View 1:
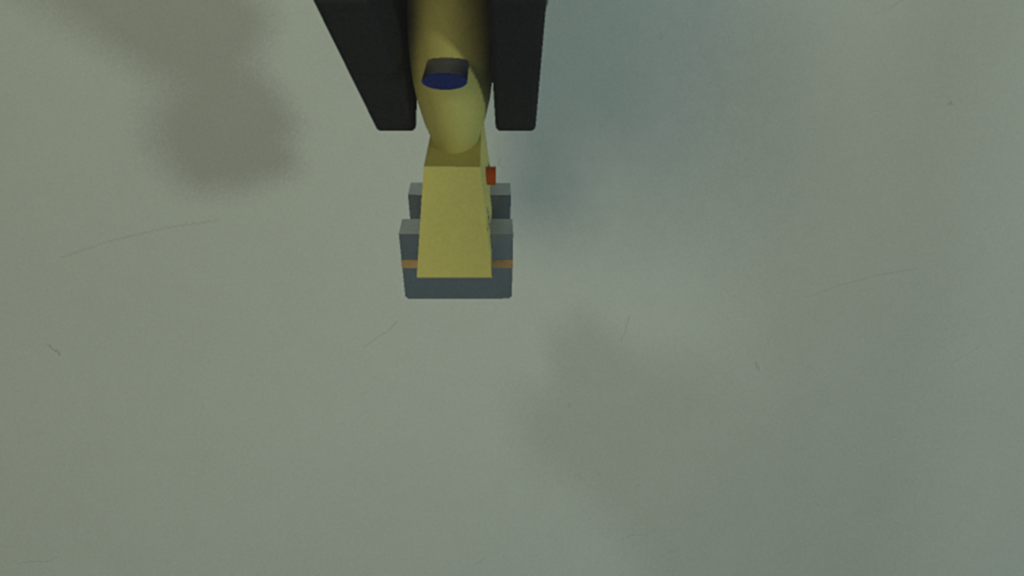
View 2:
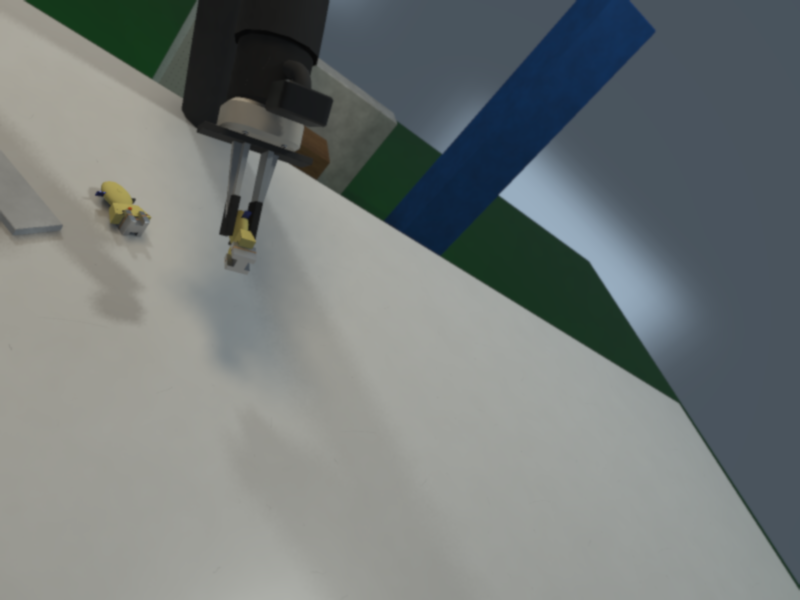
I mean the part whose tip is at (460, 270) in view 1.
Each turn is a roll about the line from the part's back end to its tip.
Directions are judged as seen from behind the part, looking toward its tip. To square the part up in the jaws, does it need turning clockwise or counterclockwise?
clockwise
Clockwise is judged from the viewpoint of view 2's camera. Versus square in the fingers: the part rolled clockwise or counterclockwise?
clockwise
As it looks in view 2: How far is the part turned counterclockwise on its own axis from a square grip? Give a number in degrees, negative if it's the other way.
-2
